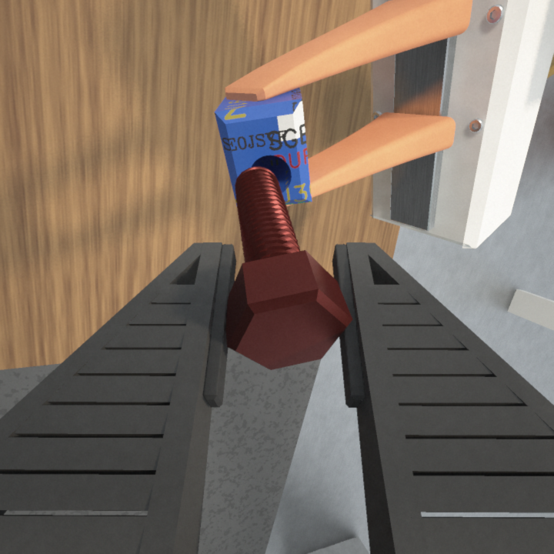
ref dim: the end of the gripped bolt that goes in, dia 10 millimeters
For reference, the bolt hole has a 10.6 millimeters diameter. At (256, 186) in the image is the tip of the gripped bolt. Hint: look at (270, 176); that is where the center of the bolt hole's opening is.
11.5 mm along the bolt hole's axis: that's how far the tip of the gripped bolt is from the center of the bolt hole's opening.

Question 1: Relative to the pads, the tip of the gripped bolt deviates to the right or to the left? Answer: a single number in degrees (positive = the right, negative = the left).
-10
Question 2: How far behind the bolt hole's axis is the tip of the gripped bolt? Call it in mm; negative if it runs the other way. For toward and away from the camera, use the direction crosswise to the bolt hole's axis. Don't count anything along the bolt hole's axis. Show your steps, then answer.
Tip at (256, 186), bolt hole at (270, 176)
Gap along the axis ≈ 11.5 mm
Pushed straight in, it lands at (259, 168)
Its miss has a component of 6.4 px toward the viewer
Scale that way ≈ 3.9 px/mm
Offset = 6.4 / 3.9 = 1.6 mm
Final answer: -1.6
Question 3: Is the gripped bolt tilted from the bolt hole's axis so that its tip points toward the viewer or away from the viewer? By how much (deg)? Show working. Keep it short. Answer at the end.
If it were straight, the gripped bolt would be seen about 23° from end-on
It's seen about 30° from end-on
Its tail end leans 30 - 23 = 7° away from the viewer, so its tip points toward the viewer
Final answer: 7 deg toward
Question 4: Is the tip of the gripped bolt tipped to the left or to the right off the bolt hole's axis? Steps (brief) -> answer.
Tip at (256, 186)
30 mm back along its center line: (277, 279)
If it were straight, that would be at (244, 262)
The difference has a component of 35.9 px to the right
At about 6.35 px/mm, that's 35.9 / 6.35 = 5.7 mm
Its tail end leans asin(5.7 / 30) = 11° that way, so its tip points to the left
Final answer: Left
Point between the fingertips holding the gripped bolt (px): (284, 251)
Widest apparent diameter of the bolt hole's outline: 42 px
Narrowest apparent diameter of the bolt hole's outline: 40 px
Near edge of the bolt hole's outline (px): (273, 155)
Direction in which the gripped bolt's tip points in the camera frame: [-0.17, -0.69, 0.71]
